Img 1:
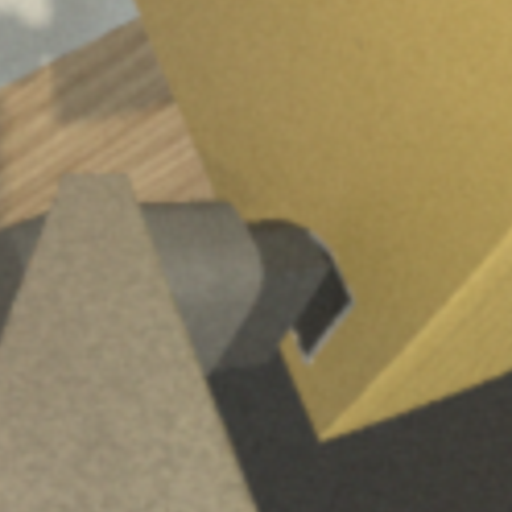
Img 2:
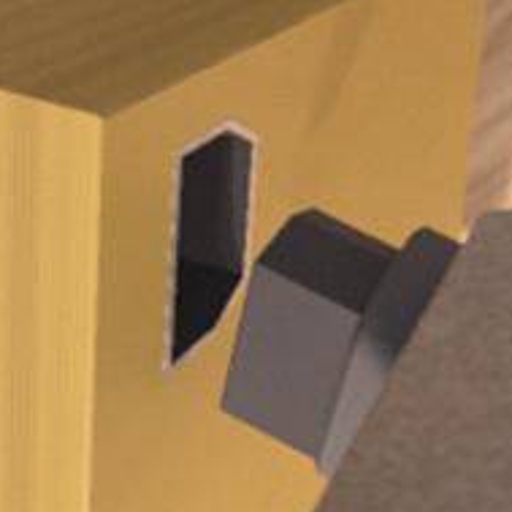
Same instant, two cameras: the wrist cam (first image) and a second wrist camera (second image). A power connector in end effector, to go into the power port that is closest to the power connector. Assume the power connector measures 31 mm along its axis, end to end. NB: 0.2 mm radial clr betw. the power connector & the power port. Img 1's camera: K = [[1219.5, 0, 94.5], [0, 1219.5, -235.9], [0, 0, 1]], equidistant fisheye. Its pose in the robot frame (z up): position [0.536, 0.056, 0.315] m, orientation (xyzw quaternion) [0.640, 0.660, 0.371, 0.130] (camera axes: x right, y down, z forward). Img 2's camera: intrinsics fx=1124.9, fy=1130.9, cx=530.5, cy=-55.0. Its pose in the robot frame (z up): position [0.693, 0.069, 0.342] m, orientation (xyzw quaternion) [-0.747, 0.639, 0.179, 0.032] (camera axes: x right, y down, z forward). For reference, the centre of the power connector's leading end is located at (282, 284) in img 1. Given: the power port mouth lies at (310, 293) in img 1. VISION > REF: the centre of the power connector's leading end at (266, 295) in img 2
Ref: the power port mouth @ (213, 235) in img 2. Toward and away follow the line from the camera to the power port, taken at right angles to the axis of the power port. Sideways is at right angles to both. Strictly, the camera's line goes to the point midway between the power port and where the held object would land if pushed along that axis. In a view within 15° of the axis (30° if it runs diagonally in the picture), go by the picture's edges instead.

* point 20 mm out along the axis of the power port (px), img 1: (134, 341)

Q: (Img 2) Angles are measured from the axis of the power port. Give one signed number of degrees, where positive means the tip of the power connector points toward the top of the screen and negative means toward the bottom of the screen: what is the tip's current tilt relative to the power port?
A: 9

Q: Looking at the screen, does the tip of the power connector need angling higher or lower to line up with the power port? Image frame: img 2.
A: Lower

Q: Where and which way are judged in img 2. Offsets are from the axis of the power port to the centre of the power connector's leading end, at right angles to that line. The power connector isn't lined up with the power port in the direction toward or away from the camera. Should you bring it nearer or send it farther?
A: Nearer

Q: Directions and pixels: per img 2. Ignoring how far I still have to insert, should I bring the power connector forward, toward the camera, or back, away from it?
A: I should bring it forward.

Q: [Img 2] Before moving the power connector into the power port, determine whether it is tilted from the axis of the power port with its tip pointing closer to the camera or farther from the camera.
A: closer

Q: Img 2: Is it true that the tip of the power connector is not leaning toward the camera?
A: No

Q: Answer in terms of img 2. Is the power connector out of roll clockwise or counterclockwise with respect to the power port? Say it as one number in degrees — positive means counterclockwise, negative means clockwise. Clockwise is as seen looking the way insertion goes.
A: +13

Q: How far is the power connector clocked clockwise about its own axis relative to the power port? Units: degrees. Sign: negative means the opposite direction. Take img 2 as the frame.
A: -13
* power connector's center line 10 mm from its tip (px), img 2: (388, 357)
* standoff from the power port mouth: 0.44 cm
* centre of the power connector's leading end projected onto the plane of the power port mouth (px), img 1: (319, 273)
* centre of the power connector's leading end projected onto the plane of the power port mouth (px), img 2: (215, 279)
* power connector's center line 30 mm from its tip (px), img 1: (9, 303)
